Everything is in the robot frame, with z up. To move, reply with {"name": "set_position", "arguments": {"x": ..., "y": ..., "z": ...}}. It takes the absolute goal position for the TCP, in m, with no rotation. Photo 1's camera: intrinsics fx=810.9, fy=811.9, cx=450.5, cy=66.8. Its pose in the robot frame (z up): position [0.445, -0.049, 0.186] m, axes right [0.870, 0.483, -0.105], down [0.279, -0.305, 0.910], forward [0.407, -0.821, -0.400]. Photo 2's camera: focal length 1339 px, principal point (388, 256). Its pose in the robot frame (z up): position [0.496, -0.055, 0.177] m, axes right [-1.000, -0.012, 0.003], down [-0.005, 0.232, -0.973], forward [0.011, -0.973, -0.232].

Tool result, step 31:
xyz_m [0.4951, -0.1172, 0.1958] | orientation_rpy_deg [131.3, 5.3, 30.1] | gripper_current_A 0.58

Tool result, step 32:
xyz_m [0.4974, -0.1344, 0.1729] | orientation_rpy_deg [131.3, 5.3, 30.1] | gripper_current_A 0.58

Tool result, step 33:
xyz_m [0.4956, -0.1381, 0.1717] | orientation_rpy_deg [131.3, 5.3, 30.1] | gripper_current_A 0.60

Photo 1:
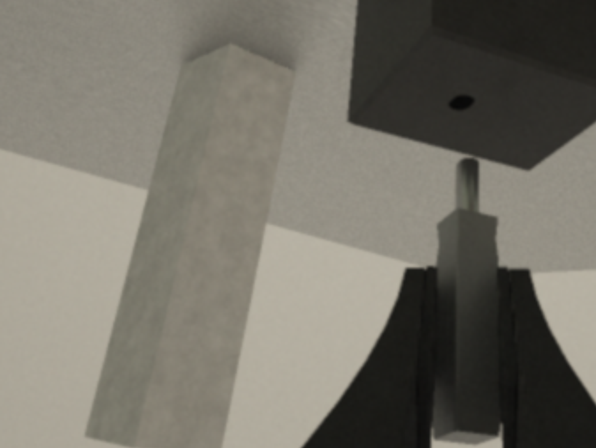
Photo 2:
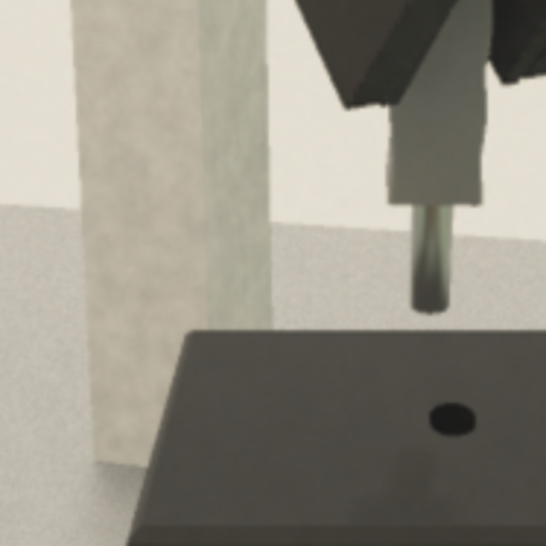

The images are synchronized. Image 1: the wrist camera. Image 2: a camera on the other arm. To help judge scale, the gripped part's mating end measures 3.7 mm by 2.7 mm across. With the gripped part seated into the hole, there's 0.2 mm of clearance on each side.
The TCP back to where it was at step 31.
{"name": "set_position", "arguments": {"x": 0.4951, "y": -0.1172, "z": 0.1958}}
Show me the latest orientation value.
[131.3, 5.3, 30.1]
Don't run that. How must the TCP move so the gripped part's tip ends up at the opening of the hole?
{"name": "set_position", "arguments": {"x": 0.4939, "y": -0.1384, "z": 0.1634}}
